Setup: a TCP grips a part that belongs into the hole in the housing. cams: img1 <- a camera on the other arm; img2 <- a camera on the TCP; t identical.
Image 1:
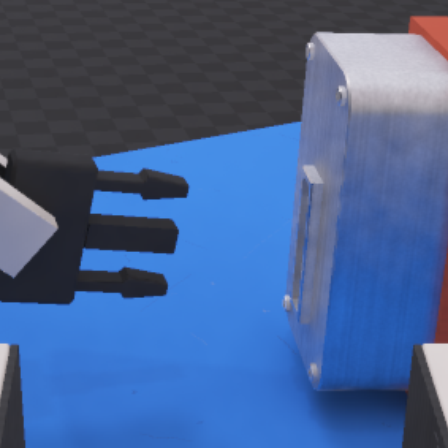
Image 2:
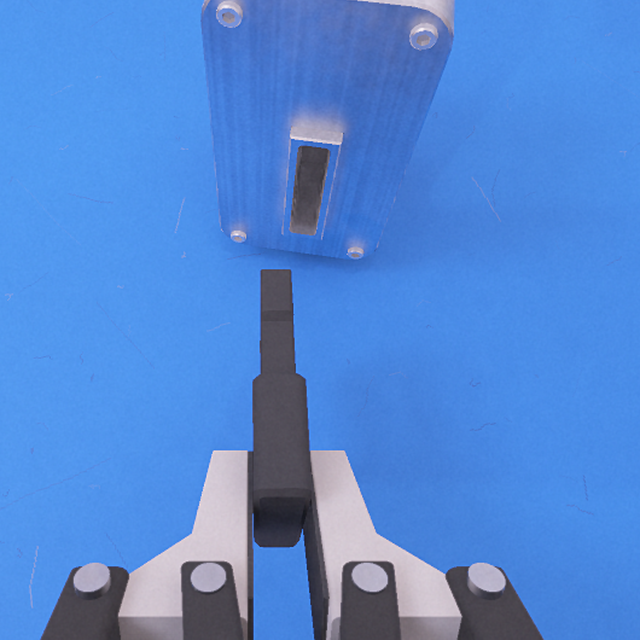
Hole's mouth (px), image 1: (300,244)
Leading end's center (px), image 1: (174,236)
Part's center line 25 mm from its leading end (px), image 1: (78,230)
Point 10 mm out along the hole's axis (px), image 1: (261,244)
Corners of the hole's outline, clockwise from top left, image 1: (303,175), (309,187), (297,312), (291,298)
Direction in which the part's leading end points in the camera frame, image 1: [0.95, 0.11, 0.30]
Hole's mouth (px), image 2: (307,195)
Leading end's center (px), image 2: (274,311)
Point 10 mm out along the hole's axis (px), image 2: (302,230)
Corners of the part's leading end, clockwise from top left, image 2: (260,269), (291,269), (285,346), (259,346)
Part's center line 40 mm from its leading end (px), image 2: (278,499)
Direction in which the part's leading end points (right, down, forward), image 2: [0.00, -0.84, 0.55]
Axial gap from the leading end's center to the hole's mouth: 3.16 cm
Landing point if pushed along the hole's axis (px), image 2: (293,192)
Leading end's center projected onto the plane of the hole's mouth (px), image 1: (297,236)
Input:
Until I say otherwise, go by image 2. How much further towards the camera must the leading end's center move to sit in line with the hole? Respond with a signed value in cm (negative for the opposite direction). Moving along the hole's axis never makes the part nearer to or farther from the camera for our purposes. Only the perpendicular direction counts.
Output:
-0.05
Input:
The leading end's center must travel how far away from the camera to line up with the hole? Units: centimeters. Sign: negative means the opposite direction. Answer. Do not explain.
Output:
0.05
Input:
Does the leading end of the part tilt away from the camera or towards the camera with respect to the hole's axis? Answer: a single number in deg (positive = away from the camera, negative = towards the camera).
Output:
9
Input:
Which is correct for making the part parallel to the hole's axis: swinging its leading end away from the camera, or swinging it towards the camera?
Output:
Towards
